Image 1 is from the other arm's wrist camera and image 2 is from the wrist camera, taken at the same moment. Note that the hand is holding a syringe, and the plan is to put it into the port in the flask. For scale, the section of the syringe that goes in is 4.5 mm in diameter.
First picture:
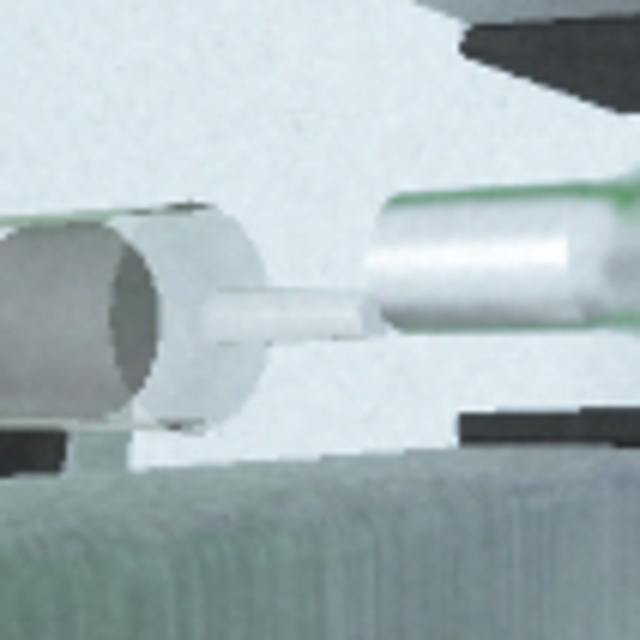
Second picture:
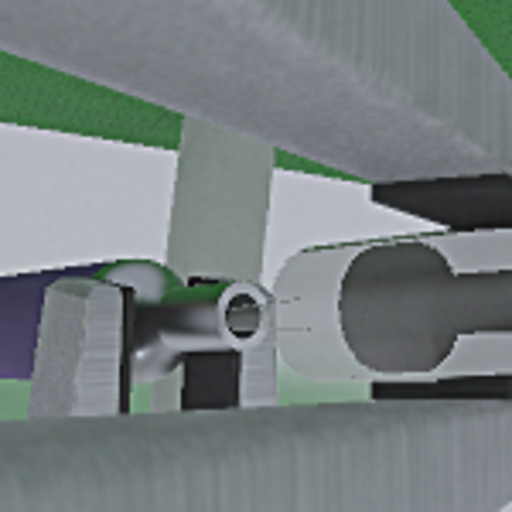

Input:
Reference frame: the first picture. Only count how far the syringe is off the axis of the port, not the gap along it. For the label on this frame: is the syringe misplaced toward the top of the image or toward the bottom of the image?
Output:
Bottom
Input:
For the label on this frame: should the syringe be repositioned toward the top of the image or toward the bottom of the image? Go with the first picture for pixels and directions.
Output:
Top
